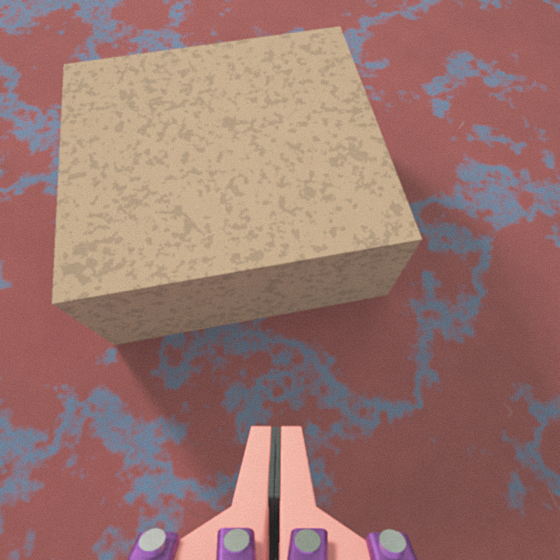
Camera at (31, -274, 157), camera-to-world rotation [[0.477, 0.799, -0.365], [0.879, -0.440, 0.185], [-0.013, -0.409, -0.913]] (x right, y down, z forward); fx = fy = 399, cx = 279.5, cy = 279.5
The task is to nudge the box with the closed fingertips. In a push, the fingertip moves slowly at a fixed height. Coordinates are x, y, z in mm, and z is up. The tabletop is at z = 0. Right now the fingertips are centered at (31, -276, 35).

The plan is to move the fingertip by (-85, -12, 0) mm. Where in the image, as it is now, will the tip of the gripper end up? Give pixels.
(132, 245)

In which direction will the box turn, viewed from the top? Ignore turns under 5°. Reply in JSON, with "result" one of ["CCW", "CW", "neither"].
{"result": "CW"}

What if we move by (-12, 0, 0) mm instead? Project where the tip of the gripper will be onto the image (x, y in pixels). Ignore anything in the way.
(256, 421)

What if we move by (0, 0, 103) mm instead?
(225, 483)

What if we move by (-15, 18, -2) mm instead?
(306, 381)

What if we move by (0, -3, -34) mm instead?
(271, 465)

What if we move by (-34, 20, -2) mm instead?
(281, 328)
